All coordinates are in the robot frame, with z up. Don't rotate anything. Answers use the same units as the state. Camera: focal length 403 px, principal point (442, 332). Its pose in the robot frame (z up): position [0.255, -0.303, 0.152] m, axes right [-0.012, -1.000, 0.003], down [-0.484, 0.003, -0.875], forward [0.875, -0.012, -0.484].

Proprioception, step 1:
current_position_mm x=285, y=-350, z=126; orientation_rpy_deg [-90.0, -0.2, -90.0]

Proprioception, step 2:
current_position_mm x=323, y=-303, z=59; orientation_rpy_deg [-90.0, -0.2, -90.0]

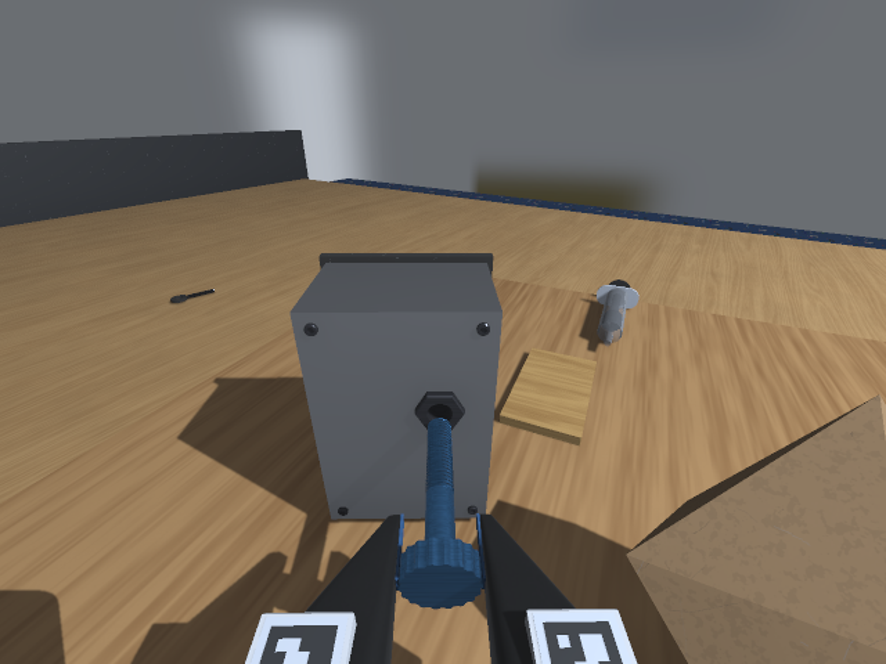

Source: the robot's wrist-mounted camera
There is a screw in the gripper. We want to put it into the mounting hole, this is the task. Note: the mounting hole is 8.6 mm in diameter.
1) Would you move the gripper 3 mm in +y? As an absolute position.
x=323, y=-300, z=59
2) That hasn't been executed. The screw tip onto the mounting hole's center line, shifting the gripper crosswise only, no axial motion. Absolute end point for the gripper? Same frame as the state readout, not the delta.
x=323, y=-303, z=62
